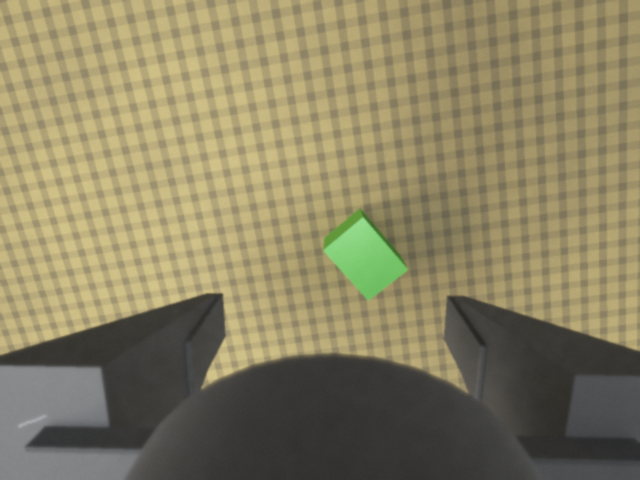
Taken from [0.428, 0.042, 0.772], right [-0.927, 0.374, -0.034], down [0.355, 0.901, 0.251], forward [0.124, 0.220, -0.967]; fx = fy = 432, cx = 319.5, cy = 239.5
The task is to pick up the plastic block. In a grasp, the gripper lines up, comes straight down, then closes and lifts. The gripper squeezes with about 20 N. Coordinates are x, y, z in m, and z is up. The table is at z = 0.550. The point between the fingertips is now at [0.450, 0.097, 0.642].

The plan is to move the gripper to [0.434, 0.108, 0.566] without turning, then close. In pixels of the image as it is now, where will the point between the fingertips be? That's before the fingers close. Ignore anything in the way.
[370, 259]

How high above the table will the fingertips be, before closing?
0.016 m

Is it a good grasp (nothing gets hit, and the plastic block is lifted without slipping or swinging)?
Yes
